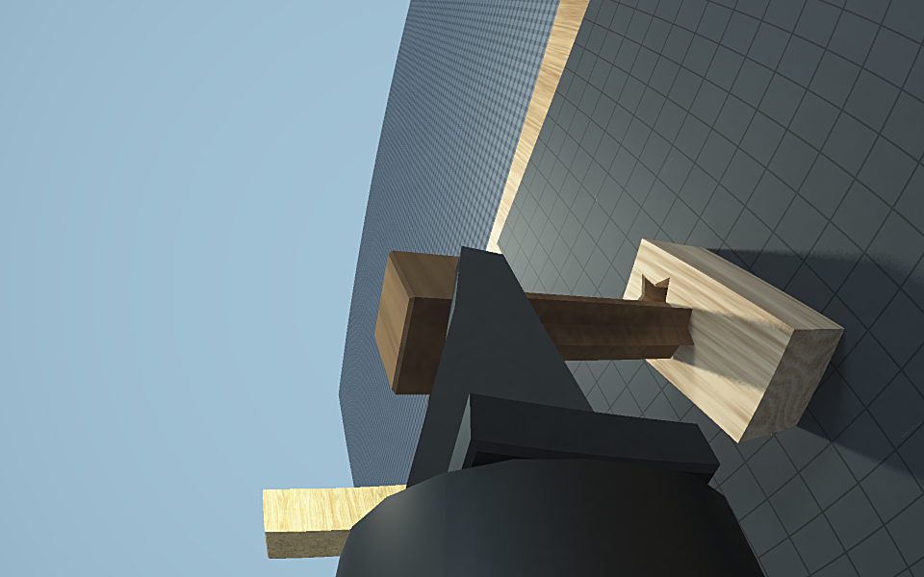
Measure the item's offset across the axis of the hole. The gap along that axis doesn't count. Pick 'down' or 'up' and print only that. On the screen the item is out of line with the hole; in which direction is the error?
down
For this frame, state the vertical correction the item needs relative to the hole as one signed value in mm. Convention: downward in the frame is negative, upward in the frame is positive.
+9.7 mm
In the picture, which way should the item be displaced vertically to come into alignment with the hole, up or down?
Up
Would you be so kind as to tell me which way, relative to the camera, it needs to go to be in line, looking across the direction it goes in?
Away from the camera
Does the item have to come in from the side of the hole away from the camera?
No
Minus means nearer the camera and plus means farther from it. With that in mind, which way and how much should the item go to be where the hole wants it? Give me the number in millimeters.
+13.6 mm
